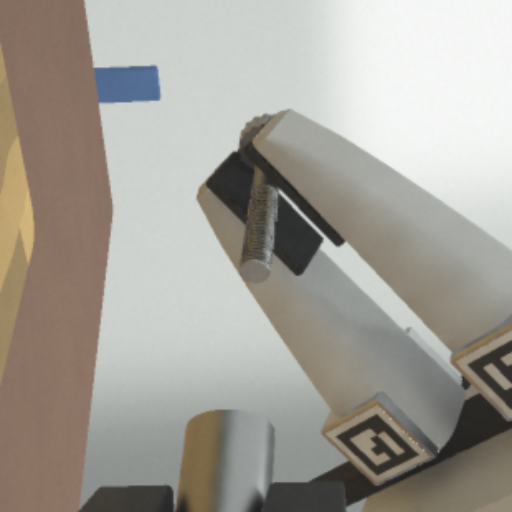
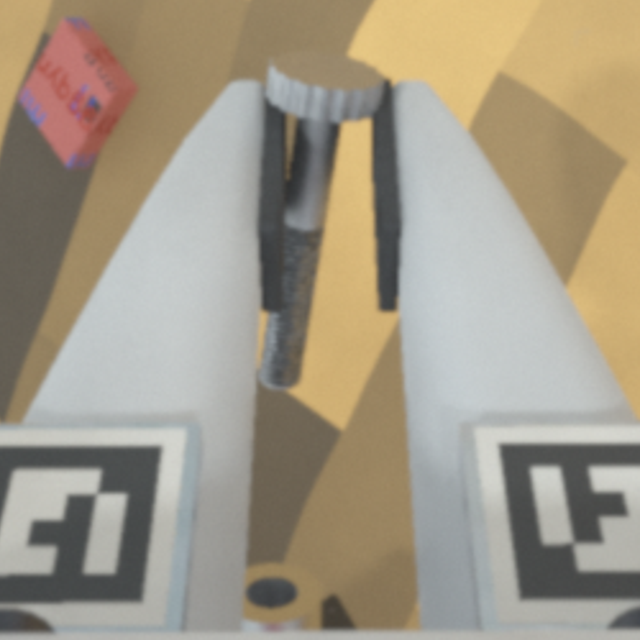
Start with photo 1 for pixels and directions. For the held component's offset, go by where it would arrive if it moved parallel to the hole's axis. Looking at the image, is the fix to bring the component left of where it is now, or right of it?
The fix is to bring it left.

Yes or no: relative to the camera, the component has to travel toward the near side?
Yes

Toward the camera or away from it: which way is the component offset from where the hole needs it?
Away

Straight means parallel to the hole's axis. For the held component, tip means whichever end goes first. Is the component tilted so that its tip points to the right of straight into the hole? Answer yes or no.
no

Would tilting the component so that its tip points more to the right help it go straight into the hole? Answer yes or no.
yes

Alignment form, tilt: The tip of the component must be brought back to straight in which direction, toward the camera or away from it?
The tip must be brought back 11° away from the camera.

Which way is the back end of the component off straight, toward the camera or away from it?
Away from the camera, by 11°.

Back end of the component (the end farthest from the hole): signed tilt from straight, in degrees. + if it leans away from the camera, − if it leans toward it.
11°
